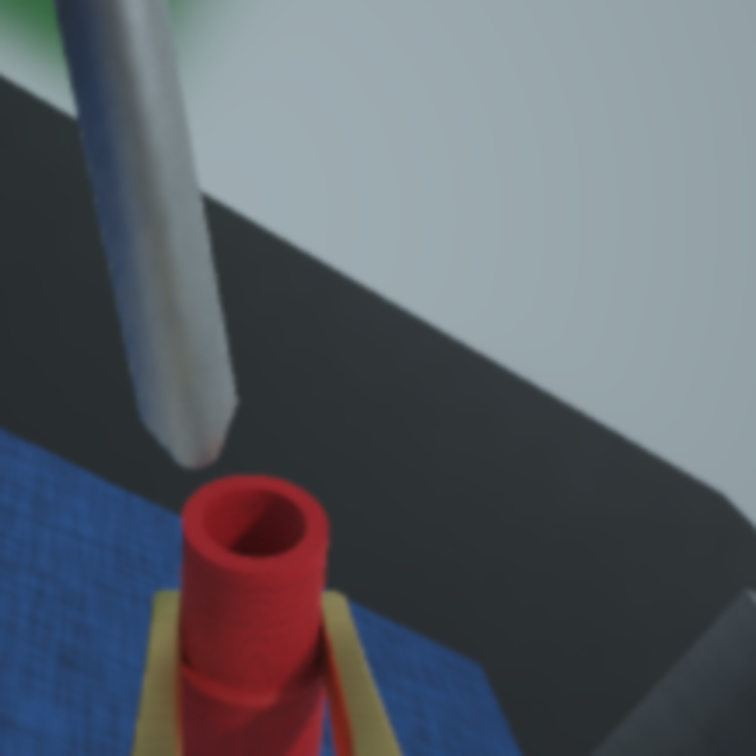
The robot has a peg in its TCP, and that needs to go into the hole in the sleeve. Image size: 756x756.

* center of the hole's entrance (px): [254, 521]
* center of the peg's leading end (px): [197, 455]
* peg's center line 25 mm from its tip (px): [159, 259]
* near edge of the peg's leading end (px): [196, 467]
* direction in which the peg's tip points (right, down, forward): [0.17, 0.92, 0.35]
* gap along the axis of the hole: 11 mm
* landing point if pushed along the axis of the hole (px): [195, 533]
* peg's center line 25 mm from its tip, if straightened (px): [202, 260]
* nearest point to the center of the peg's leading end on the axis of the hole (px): [258, 444]

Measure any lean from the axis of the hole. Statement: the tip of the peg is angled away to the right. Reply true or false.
true

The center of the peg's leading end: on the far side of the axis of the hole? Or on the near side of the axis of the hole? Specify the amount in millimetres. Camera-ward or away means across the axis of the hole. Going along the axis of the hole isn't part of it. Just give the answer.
3 mm to the near side

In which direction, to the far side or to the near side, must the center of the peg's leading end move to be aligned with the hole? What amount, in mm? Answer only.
3 mm to the far side

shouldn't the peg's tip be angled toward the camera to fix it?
no

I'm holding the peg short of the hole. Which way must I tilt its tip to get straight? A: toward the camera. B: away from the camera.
B
